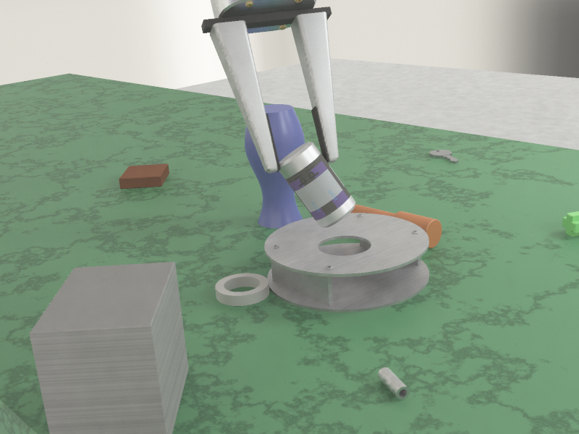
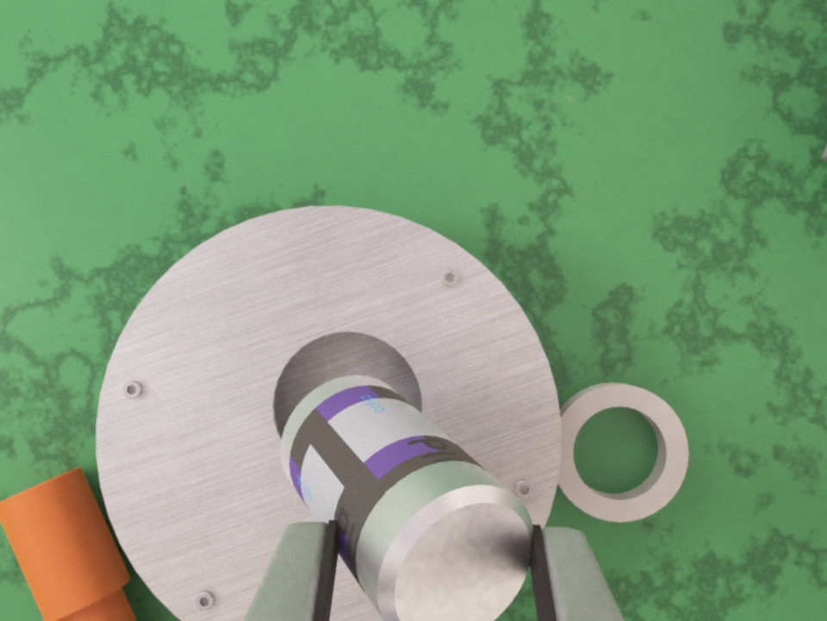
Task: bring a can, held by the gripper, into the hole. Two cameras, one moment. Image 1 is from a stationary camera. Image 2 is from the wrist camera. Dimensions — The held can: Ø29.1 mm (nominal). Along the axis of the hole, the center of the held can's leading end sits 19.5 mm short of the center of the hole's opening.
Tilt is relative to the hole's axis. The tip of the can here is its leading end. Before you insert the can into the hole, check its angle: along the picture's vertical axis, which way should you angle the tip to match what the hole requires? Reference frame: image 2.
Down

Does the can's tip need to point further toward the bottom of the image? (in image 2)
Yes

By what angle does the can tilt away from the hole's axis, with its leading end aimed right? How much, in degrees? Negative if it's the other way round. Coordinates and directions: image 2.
-27

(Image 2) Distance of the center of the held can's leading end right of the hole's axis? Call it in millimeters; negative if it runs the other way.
0.9

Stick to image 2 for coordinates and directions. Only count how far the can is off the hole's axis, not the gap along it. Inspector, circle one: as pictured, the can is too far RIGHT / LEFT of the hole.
Right

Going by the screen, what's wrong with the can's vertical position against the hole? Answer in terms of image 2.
It's low

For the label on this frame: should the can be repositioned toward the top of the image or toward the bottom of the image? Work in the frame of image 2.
Top
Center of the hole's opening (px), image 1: x=344, y=245
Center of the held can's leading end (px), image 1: x=339, y=216
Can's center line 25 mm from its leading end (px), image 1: x=317, y=186
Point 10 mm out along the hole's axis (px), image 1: x=343, y=231
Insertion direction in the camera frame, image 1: [0.07, 0.94, 0.33]
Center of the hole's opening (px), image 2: x=347, y=406
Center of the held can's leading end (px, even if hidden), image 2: x=342, y=435
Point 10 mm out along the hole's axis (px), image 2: x=343, y=411
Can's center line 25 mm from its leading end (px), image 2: x=391, y=490
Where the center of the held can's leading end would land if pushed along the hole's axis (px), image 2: x=351, y=423
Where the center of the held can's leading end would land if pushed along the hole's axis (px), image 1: x=340, y=243

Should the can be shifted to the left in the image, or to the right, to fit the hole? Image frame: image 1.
It should be shifted to the right.
